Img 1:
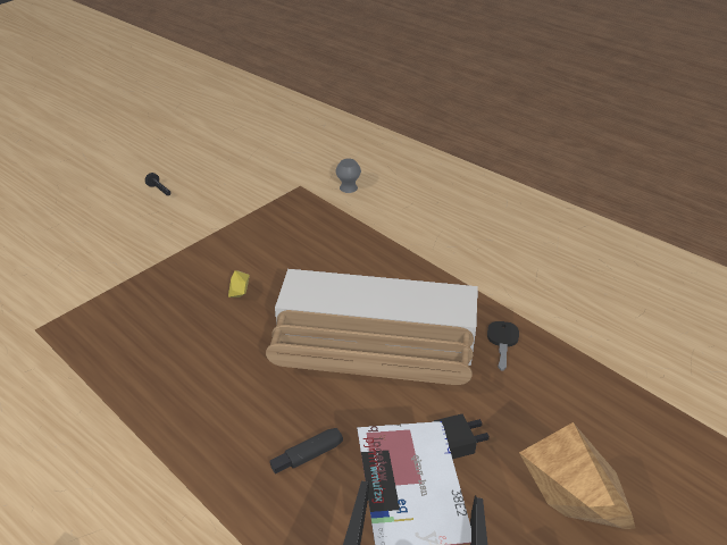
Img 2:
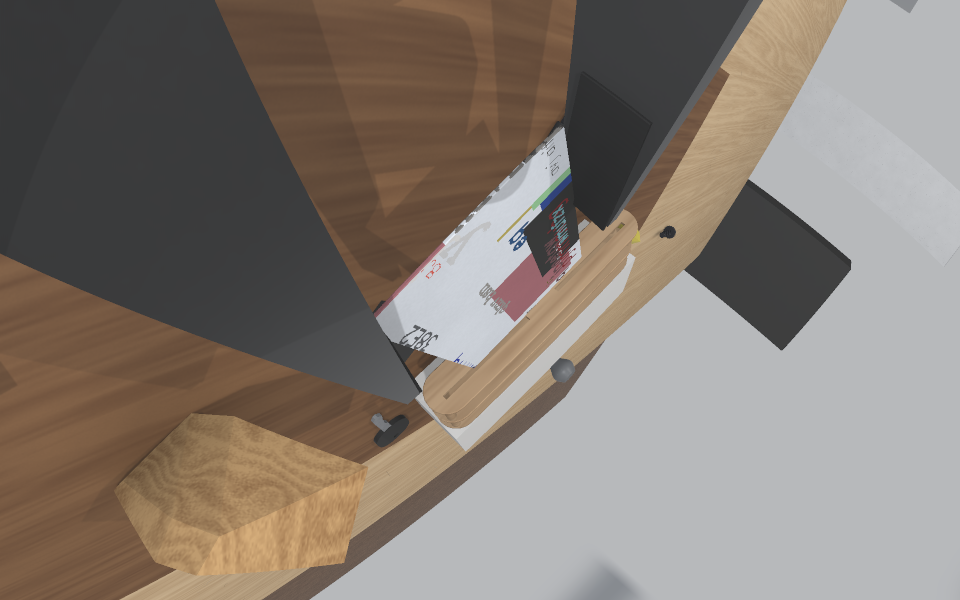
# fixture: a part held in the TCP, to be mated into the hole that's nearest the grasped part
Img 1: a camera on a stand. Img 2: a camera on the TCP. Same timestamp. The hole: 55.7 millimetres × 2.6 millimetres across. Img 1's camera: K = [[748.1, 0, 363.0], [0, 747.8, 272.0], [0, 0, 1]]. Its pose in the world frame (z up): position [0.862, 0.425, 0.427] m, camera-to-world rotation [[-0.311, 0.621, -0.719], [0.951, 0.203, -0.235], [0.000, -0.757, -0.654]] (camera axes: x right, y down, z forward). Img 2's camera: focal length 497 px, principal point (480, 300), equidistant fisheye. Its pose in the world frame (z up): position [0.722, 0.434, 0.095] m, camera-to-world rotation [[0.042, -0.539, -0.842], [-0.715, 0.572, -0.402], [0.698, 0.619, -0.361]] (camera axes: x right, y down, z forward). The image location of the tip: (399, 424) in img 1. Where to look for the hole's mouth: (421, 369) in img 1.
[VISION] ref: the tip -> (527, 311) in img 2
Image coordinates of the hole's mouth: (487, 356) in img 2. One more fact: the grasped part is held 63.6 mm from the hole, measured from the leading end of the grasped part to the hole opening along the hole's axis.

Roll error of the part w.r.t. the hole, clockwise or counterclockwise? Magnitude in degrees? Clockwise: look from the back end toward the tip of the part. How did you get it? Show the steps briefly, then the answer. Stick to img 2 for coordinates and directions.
Across its tip, its midline runs from (476, 364) to (577, 259)
Matched to the hole, that would run from (477, 366) to (575, 257)
So it's rolled about 2° clockwise
Answer: Clockwise, 2 degrees
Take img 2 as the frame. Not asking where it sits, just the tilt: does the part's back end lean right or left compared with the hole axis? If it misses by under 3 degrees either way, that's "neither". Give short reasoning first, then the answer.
Tip at (527, 311)
50 mm back along its center line: (500, 274)
If it were straight, that would be at (527, 232)
The difference has a component of 32.8 px left
At about 3.94 px/mm, that's 32.8 / 3.94 = 8.3 mm
Its back end leans asin(8.3 / 50) = 10° that way, so its tip points right
Answer: Left
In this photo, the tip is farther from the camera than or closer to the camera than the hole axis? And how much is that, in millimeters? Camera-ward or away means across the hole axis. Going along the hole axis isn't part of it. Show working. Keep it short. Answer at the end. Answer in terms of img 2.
Img 2: tip at (527, 311), hole at (487, 356)
Img 1: tip at (399, 424), hole at (421, 369)
Let g be the gap along the axis, d the offset away from img 2's camera, and s the offset to the right in img 2
s ≈ 17.8 mm
In img 2 it looks 12.3 mm out along the axis: 0.33 g + 0.94 d - 0.11 s = 12.3
In img 1 it looks 36.0 mm out along the axis: 0.74 g + 0.52 d - 0.42 s = 36.0
Solving: g = 63.8 mm, d = -7.2 mm
Answer: Closer, 7.2 mm
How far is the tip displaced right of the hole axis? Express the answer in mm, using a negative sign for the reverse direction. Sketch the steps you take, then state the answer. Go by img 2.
Tip at (527, 311), hole at (487, 356)
Gap along the axis ≈ 63.6 mm
Pushed straight in, it lands at (526, 367)
Its miss has a component of 38.1 px right
Scale that way ≈ 2.14 px/mm
Offset = 38.1 / 2.14 = 17.8 mm
Answer: 17.8
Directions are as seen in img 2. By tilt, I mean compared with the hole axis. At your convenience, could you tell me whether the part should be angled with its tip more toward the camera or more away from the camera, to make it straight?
Toward
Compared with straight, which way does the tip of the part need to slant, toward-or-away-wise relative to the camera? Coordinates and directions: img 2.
Toward the camera
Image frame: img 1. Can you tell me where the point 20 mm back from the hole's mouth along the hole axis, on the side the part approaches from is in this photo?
(418, 390)
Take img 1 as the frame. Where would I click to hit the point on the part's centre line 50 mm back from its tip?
(414, 491)
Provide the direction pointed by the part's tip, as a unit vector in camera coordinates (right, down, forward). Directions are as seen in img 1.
[-0.12, -0.61, 0.79]
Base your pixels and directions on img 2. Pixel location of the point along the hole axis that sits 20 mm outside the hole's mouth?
(484, 341)
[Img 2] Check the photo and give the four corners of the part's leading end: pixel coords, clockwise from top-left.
(577, 258), (578, 259), (476, 365), (475, 363)
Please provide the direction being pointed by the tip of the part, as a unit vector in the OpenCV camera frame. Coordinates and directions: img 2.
[0.23, 0.21, 0.95]
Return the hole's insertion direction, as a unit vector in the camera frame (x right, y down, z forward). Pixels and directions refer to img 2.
[0.08, 0.43, 0.90]
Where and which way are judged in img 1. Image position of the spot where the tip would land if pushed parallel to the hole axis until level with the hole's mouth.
(409, 351)
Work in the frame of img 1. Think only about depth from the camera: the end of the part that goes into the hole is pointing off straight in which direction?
Away from the camera
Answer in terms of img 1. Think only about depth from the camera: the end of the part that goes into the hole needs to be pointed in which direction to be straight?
Toward the camera
